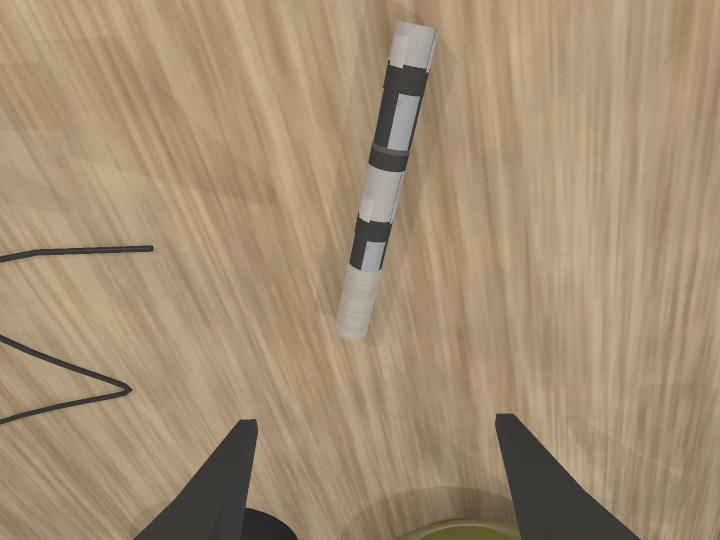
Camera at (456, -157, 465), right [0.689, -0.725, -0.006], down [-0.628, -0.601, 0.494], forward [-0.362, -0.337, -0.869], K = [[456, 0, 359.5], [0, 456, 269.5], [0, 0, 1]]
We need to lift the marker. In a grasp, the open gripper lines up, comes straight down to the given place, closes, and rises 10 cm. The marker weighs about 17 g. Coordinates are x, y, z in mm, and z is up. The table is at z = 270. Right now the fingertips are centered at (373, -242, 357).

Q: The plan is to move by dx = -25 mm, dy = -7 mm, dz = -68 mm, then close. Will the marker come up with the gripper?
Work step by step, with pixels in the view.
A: Open fingertips: (266, 348) and (430, 344)
Their height above the table: 20 mm
Way in: clear.
Between the pads: nothing. They close 4 mm short of it.
Answer: No.

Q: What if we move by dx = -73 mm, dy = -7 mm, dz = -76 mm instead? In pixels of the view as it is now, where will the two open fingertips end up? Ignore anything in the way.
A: (213, 388) and (360, 384)

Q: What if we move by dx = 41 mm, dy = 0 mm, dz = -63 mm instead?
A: (345, 258) and (535, 252)

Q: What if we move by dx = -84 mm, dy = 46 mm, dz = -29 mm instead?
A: (64, 417) and (251, 413)
